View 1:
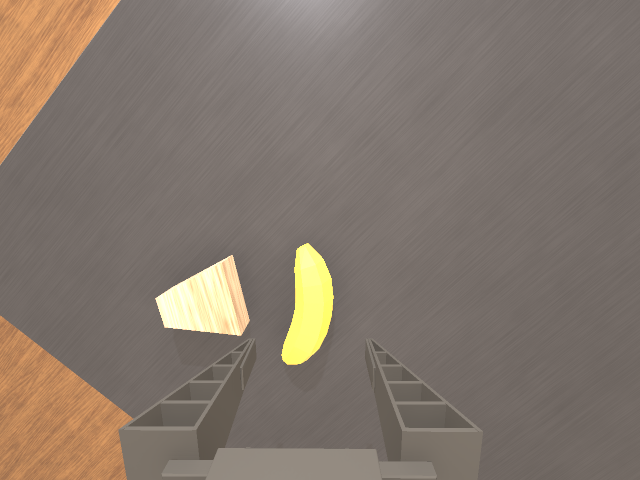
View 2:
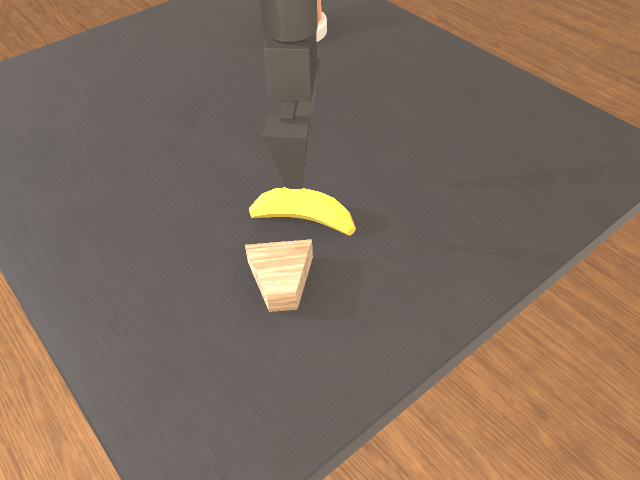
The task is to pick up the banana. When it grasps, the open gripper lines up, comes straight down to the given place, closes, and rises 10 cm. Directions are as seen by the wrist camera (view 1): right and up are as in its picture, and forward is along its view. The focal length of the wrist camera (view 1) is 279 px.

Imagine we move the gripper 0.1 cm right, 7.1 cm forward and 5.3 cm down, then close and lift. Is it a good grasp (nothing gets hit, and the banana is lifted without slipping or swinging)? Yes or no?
No

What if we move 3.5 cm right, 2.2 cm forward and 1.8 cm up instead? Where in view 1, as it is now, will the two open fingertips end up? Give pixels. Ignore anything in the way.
(310, 312) and (408, 312)

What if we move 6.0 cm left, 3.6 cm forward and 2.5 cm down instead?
(190, 362) and (280, 362)
